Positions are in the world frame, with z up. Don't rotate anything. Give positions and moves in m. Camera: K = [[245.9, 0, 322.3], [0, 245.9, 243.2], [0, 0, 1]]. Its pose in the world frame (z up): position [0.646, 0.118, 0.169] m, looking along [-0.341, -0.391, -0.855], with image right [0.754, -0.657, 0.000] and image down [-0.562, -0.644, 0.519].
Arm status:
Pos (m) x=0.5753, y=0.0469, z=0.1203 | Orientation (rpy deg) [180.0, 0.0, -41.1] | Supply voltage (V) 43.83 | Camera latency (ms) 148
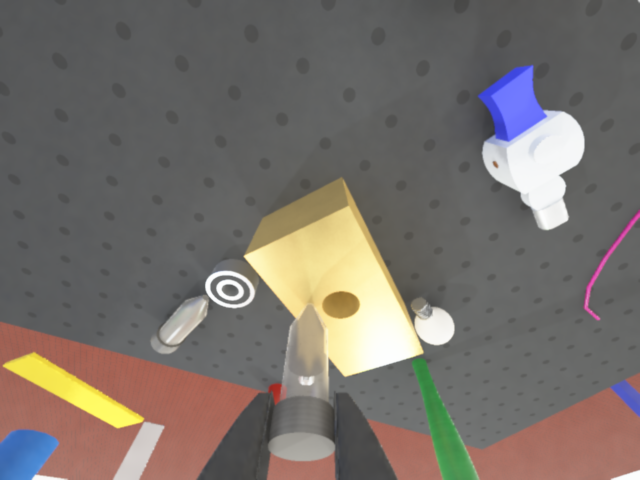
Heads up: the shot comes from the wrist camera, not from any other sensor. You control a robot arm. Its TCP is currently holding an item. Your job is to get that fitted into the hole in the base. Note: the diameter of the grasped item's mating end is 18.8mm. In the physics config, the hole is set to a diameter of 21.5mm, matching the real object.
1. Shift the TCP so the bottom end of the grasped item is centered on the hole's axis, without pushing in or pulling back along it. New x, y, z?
x=0.5884, y=0.0356, z=0.1203
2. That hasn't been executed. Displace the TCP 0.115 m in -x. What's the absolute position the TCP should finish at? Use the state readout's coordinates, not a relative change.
x=0.4603, y=0.0469, z=0.1203
